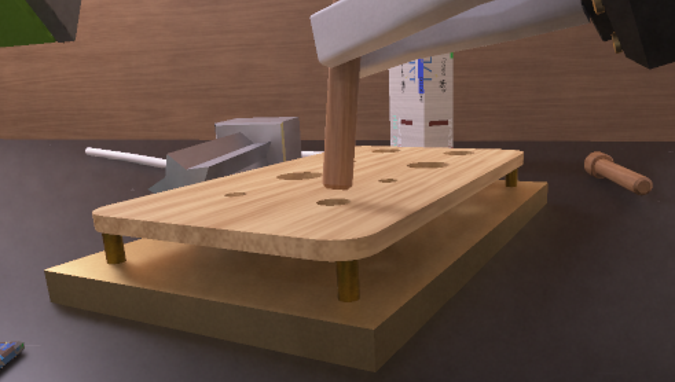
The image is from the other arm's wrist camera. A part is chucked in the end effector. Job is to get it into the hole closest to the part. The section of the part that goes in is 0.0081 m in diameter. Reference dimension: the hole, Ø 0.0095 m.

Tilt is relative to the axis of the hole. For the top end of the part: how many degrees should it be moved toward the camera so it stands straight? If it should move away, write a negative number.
+9°
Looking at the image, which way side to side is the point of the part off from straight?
Left
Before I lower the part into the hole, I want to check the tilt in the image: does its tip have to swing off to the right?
Yes
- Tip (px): (337, 189)
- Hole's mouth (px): (333, 202)
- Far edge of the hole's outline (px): (333, 198)
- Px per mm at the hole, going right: 3.7
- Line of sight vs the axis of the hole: 78 deg
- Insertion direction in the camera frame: [0.03, 0.96, 0.29]
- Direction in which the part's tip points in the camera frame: [-0.07, 0.99, 0.13]
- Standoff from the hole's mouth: 3 mm
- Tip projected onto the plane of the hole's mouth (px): (337, 202)
